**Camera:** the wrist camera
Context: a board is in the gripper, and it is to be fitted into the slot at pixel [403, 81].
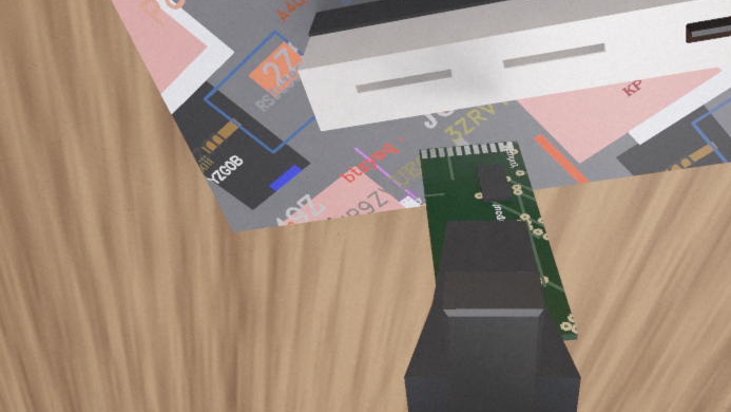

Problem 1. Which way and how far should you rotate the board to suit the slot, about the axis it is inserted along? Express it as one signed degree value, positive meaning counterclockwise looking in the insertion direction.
+10°
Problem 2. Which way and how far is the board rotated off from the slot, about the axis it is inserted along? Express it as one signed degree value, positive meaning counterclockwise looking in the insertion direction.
-10°
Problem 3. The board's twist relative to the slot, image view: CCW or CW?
CW
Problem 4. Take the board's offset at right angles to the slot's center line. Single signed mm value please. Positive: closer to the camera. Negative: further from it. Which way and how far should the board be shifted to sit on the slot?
7.9
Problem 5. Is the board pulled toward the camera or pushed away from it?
pushed
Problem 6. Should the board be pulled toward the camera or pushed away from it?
pulled
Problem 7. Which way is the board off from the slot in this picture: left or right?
right
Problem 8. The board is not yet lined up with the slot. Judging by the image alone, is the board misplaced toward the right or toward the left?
Toward the right
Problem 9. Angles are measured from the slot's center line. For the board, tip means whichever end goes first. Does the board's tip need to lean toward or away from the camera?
It needs to lean toward the camera.
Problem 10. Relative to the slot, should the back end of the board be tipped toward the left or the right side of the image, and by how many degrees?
Toward the left side, 7 degrees
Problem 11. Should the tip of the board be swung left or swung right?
It should be swung right.
